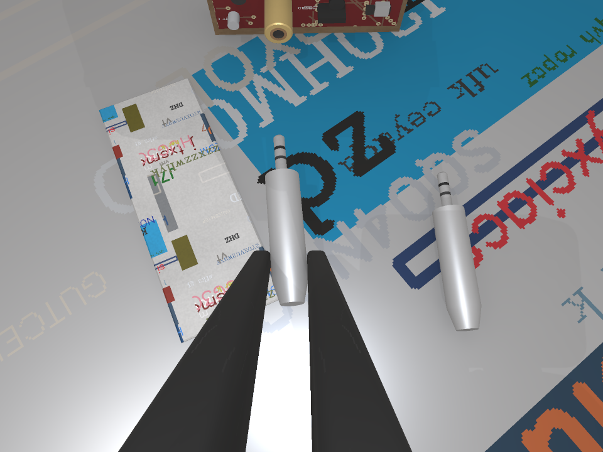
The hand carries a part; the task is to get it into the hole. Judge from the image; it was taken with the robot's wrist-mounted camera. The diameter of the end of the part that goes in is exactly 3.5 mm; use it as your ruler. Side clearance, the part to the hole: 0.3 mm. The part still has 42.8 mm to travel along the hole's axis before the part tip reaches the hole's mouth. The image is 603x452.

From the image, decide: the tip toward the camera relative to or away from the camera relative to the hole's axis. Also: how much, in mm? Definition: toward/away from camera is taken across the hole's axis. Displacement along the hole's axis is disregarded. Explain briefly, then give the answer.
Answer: Tip at [278, 136], hole at [278, 34]
Gap along the axis ≈ 42.8 mm
Pushed straight in, it lands at [277, 29]
Its miss has a component of 4.7 px toward the camera
Scale that way ≈ 2.08 px/mm
Offset = 4.7 / 2.08 = 2.3 mm
Final answer: toward, 2.3 mm
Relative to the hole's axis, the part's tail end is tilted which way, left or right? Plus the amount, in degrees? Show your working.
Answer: Tip at [278, 136]
50 mm back along its center line: [291, 291]
If it were straight, that would be at [279, 291]
The difference has a component of 11.3 px right
At about 3.54 px/mm, that's 11.3 / 3.54 = 3.2 mm
Its tail end leans asin(3.2 / 50) = 4° that way, so its tip points left
Final answer: right, 4°
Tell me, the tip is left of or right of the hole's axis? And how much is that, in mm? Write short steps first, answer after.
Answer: Tip at [278, 136], hole at [278, 34]
Gap along the axis ≈ 42.8 mm
Pushed straight in, it lands at [277, 29]
Its miss has a component of 0.5 px left
Scale that way ≈ 2.84 px/mm
Offset = 0.5 / 2.84 = 0.2 mm
Final answer: left, 0.2 mm
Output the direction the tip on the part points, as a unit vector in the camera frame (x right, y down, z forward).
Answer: [-0.09, -0.94, 0.33]
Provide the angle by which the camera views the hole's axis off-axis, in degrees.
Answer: 48°
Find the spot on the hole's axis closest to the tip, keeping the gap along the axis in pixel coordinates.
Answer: [279, 140]
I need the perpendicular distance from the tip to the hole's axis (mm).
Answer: 2.3 mm
